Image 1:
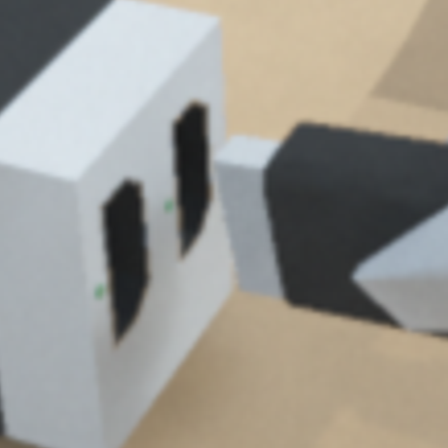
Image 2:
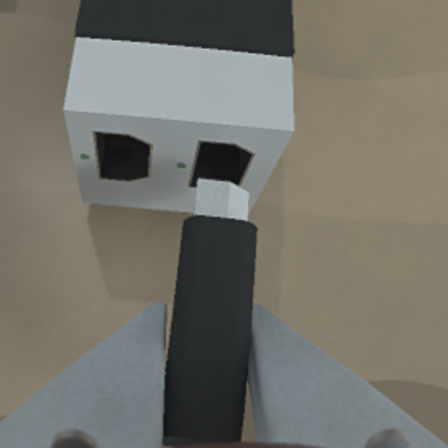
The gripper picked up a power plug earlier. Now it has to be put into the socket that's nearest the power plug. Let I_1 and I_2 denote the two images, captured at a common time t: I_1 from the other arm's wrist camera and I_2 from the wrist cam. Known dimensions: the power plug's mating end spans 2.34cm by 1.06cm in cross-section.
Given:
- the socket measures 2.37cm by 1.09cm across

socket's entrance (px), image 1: (193, 173)
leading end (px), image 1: (242, 205)
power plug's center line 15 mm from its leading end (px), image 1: (335, 222)
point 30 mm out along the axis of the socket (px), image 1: (388, 220)
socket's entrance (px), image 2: (220, 168)
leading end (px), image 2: (219, 207)
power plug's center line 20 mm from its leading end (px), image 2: (211, 295)
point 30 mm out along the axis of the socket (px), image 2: (213, 308)
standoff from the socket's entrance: 7 mm
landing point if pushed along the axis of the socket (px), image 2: (220, 175)
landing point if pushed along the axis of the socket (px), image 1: (196, 194)
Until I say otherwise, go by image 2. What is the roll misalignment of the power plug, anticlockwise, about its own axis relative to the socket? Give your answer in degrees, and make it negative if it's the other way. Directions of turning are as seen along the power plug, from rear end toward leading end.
2.9
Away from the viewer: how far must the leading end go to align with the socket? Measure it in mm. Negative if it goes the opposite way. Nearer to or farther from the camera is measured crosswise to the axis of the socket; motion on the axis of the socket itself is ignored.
-4
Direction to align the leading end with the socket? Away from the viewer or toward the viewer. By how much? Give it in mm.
4 mm toward
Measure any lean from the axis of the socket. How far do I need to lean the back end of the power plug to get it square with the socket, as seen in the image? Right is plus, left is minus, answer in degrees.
2.2°
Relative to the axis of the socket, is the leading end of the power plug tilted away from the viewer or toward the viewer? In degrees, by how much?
6.8 degrees away
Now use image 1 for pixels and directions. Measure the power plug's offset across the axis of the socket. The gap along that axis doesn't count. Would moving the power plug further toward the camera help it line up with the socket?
Yes
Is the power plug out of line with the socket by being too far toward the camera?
No
